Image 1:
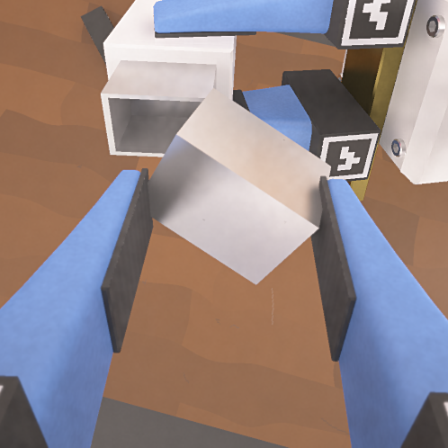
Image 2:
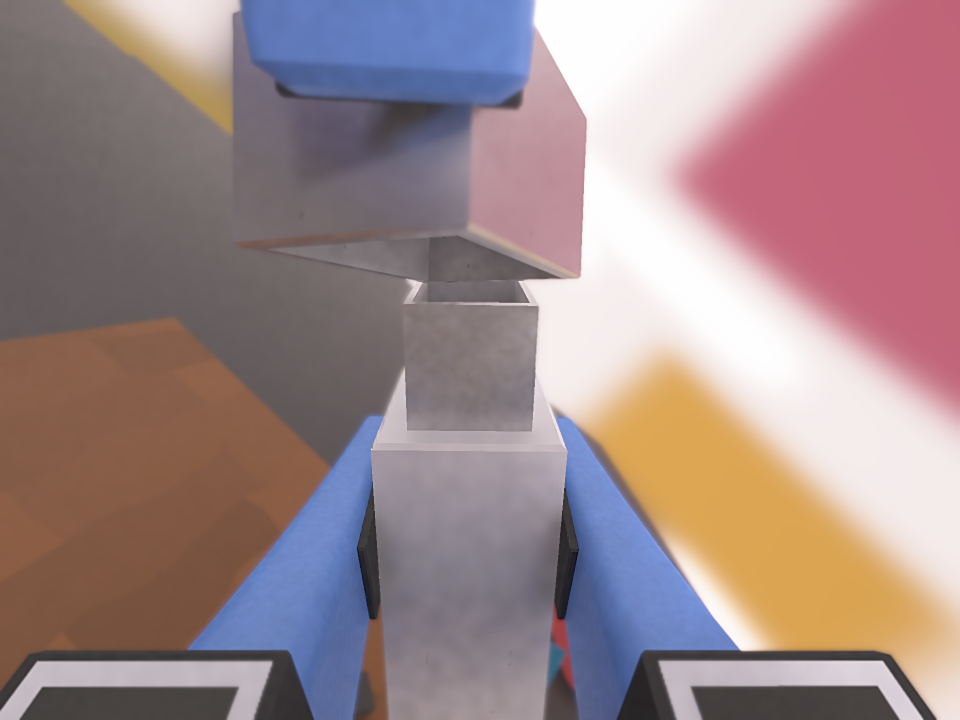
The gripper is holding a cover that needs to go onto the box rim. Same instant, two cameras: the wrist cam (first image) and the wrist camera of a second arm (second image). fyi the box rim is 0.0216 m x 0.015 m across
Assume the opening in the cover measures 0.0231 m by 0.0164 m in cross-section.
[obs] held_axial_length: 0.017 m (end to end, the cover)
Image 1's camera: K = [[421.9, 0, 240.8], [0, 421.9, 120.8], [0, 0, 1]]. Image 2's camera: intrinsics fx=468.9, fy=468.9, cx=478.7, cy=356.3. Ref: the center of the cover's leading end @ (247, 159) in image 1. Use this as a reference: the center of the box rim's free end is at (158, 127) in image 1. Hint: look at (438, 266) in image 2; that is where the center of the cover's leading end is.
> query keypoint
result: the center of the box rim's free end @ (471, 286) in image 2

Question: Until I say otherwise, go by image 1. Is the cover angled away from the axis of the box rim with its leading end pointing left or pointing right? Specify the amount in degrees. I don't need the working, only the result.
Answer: 16.0° right

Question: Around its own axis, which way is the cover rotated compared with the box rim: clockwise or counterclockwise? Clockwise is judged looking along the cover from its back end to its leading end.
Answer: Clockwise

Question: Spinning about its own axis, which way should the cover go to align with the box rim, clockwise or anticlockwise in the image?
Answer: It should go anticlockwise.

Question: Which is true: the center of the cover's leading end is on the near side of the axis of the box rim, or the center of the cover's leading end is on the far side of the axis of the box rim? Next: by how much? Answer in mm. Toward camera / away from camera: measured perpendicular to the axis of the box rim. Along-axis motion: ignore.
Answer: 0.5 mm to the far side

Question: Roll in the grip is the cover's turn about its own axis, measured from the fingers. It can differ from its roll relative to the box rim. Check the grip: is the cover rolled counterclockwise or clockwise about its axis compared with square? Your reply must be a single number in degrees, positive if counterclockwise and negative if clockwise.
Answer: -27.0
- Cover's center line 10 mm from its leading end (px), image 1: (232, 191)
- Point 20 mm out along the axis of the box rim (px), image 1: (136, 195)
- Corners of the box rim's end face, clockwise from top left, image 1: (100, 93), (211, 98), (211, 159), (110, 154)
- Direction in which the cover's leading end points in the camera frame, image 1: [0.29, -0.50, 0.82]
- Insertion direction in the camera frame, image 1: [0.02, -0.54, 0.84]
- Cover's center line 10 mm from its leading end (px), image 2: (440, 152)
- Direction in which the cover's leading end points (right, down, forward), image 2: [-0.03, 1.00, 0.05]
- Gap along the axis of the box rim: 5.3 mm
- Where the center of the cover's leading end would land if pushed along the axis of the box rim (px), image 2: (438, 322)
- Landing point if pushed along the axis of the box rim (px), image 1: (247, 143)

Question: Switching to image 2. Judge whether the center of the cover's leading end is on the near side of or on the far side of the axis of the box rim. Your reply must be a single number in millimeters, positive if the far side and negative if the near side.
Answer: -18.3
